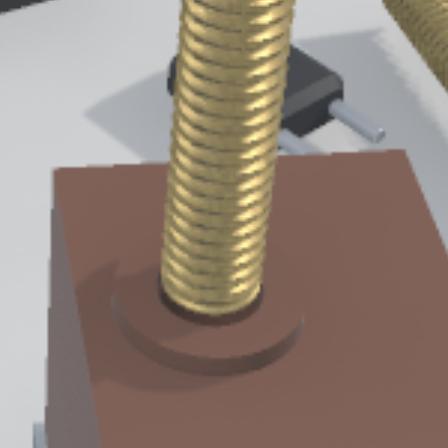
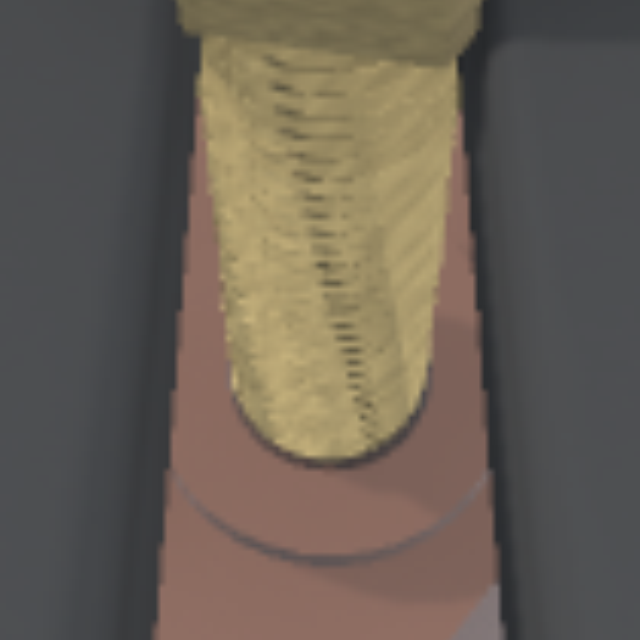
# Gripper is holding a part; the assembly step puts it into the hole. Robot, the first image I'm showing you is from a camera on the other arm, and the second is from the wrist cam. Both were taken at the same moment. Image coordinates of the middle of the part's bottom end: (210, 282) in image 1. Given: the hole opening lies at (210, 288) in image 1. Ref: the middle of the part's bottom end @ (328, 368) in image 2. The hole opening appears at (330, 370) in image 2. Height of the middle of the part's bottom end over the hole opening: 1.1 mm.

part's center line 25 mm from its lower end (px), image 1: (222, 157)
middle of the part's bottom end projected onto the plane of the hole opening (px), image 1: (209, 287)
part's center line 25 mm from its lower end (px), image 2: (329, 265)

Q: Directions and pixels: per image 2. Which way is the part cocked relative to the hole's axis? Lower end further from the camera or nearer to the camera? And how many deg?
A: 0.0 degrees
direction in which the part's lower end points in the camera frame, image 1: [-0.02, 0.80, 0.60]

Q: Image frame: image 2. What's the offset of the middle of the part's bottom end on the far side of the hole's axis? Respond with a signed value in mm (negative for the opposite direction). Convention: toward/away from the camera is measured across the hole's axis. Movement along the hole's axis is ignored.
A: -0.2
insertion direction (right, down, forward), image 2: [0.00, 0.46, 0.89]
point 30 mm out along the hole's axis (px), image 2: (330, 244)
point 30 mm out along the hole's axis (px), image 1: (225, 137)

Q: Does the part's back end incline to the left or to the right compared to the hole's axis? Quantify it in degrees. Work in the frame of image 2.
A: 0.1 degrees right
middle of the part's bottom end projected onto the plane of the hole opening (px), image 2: (328, 372)
